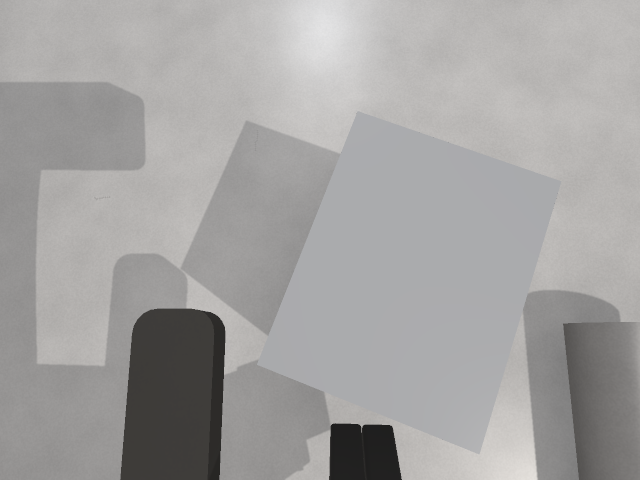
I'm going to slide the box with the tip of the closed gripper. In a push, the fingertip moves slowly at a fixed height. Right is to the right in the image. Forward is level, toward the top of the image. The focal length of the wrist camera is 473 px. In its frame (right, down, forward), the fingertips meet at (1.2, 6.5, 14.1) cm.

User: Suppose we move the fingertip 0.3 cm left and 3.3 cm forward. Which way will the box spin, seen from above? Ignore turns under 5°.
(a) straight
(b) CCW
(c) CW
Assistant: c

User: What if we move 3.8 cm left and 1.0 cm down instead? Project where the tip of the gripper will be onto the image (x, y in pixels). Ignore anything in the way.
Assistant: (238, 450)

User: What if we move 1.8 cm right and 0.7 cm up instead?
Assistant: (425, 465)

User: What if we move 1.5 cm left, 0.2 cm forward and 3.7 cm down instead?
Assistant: (313, 429)

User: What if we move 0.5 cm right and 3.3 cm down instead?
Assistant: (368, 435)

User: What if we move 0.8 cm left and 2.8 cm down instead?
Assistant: (332, 438)

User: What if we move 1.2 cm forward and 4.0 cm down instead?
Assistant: (353, 400)
